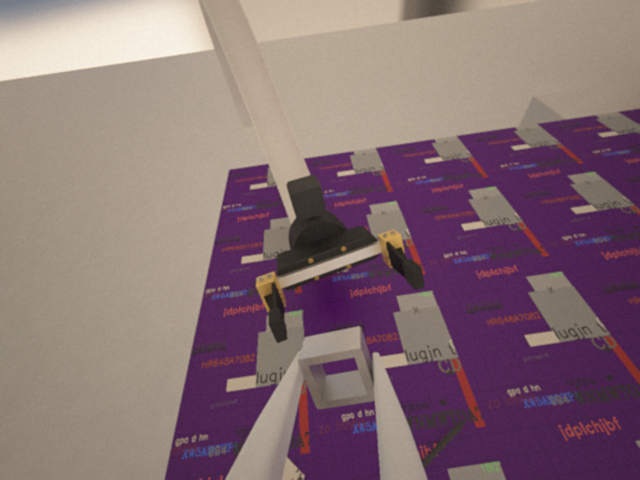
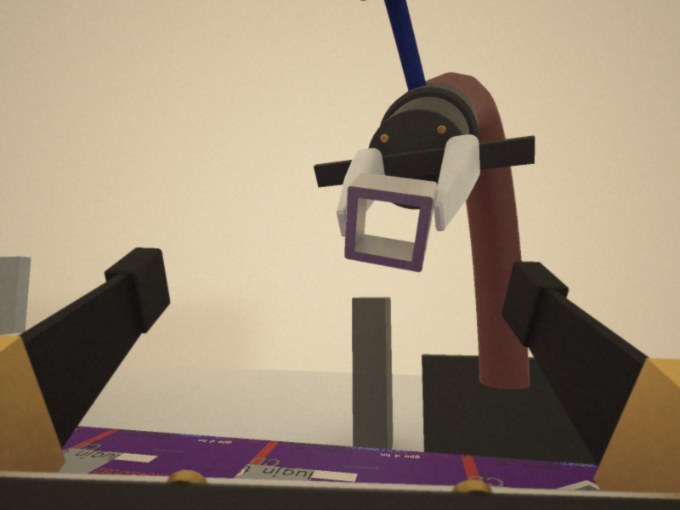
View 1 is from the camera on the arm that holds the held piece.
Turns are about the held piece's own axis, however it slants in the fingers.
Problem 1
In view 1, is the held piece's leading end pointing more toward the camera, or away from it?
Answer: away
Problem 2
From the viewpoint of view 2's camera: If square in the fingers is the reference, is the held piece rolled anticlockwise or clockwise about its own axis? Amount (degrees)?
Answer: clockwise, 14.0°
